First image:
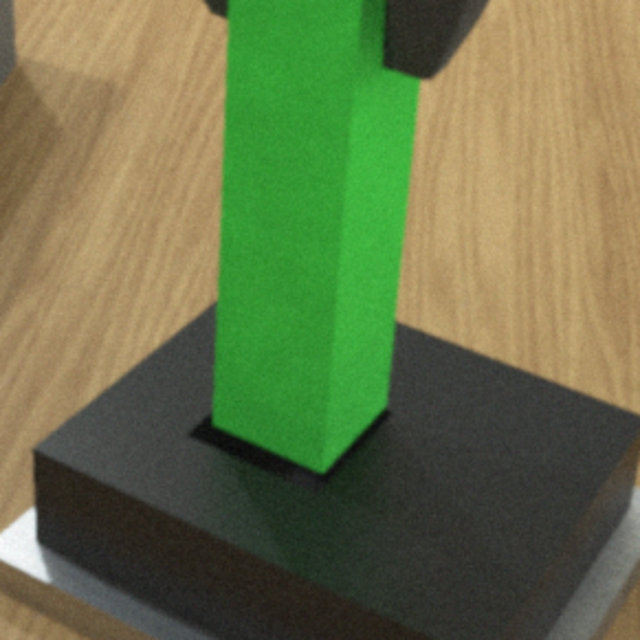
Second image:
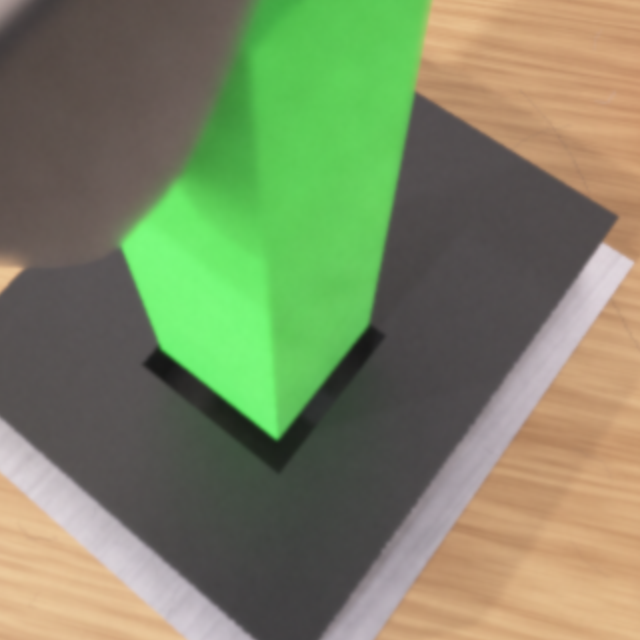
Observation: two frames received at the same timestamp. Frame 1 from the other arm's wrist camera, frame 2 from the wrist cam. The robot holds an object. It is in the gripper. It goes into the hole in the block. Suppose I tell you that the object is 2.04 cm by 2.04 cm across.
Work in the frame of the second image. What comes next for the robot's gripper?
It's lined up and straight, so push it straight in.
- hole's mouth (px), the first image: [291, 423]
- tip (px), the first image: [300, 415]
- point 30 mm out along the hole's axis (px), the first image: [301, 268]
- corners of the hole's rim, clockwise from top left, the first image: [185, 435], [268, 360], [393, 412], [317, 494]
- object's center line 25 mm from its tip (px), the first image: [310, 287]
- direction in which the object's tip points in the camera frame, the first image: [-0.07, 0.87, 0.49]
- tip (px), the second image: [265, 336]
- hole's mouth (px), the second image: [264, 350]
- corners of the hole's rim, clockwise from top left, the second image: [250, 238], [386, 335], [278, 474], [141, 364]
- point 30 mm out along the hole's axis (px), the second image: [255, 267]
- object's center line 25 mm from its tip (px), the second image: [259, 266]
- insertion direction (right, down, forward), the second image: [0.04, 0.44, 0.90]
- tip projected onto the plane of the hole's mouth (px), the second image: [265, 340]
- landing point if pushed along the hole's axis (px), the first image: [300, 424]
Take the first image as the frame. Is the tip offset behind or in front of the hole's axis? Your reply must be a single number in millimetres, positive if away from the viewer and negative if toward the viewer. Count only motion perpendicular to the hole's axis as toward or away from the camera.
0.0
